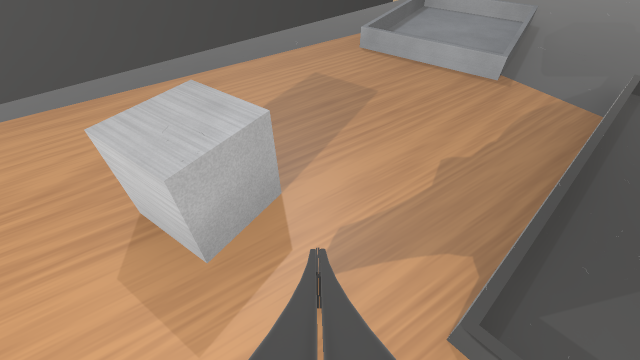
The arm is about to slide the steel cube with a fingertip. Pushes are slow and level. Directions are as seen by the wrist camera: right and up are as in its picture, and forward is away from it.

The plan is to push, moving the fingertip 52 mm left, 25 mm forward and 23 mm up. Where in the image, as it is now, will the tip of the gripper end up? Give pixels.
[227, 210]

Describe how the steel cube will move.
It slides along with almost no turn.
